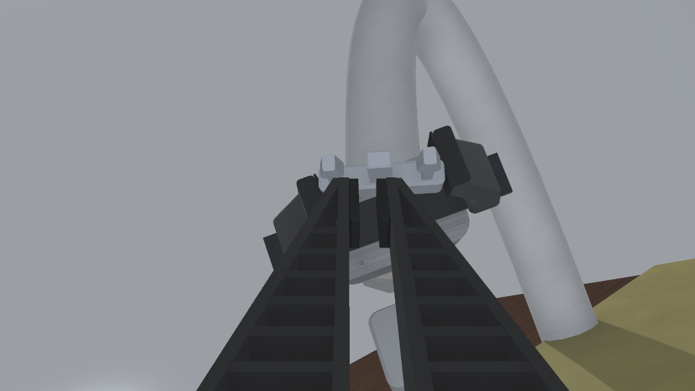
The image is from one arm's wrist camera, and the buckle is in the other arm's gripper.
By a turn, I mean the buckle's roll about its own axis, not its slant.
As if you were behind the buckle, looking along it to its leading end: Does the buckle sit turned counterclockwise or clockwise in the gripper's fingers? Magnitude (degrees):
counterclockwise, 17°
